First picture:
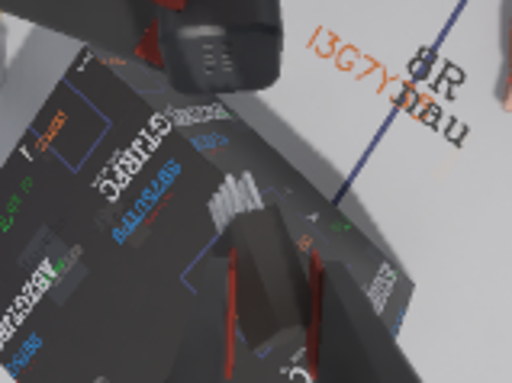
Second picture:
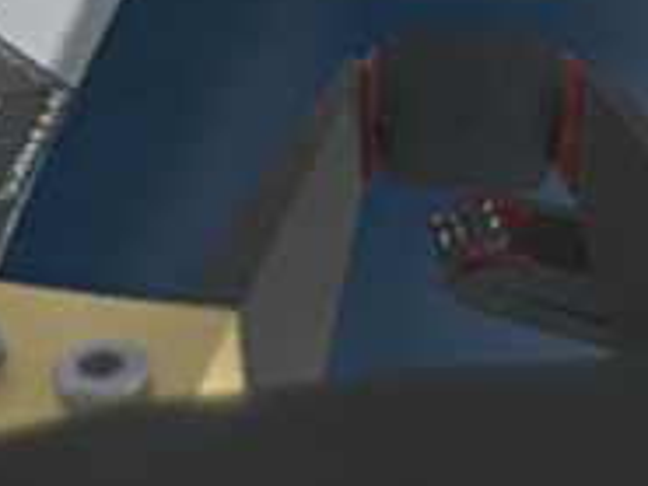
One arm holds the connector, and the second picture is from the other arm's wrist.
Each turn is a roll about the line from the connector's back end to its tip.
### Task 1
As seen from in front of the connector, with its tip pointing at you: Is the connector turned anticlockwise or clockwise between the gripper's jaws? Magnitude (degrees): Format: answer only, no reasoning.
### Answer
anticlockwise, 20 degrees
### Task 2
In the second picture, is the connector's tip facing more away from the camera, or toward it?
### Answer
toward
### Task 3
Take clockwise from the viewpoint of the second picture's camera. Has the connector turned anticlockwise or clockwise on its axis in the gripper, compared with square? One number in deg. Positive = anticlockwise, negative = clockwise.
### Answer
20
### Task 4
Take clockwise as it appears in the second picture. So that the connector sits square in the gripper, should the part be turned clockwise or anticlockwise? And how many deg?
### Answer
clockwise, 20 degrees
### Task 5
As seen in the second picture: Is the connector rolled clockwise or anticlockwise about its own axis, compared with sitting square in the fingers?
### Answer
anticlockwise
